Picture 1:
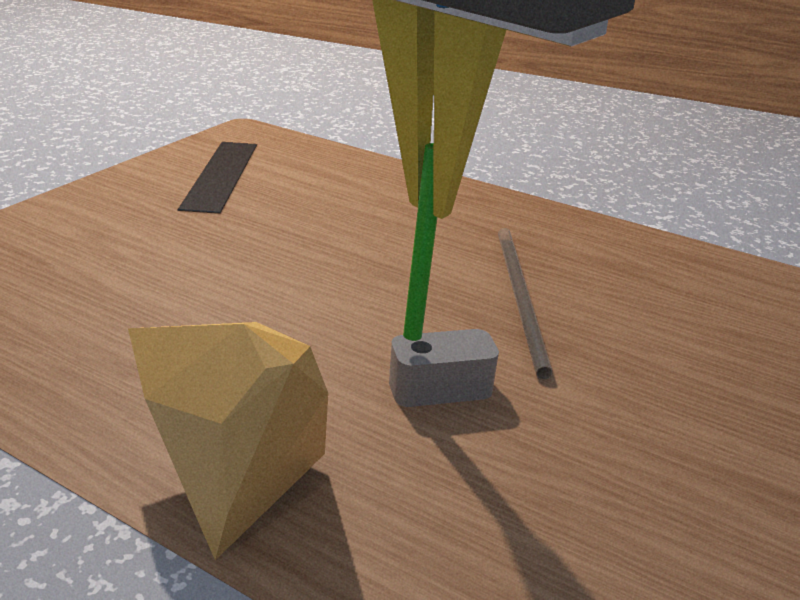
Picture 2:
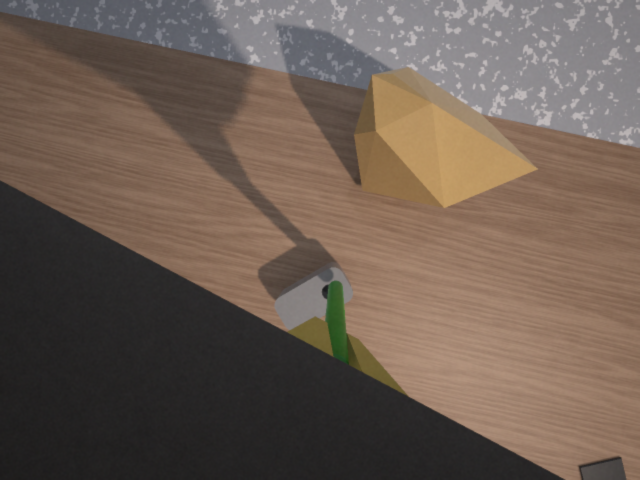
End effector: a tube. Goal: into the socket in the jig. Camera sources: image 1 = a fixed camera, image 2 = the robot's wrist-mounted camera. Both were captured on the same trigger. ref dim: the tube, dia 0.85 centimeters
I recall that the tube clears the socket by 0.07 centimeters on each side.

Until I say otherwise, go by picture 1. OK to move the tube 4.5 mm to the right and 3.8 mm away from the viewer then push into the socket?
Not yet. Swing the tube's rear end 2° toward the viewer, pivoting on its tip. Then make that move, and slide it straight in.
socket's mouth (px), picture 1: [421, 347]
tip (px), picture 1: [412, 335]
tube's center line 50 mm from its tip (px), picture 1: [425, 234]
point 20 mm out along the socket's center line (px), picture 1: [424, 310]
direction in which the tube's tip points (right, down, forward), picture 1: [-0.09, 0.86, 0.51]
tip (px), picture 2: [335, 287]
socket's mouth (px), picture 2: [329, 292]
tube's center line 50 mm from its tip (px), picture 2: [335, 319]
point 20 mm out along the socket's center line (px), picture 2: [329, 300]
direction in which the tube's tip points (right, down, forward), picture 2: [0.06, -0.11, 0.99]
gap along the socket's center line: 8.5 mm
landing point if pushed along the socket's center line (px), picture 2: [335, 284]
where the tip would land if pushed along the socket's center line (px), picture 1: [411, 351]
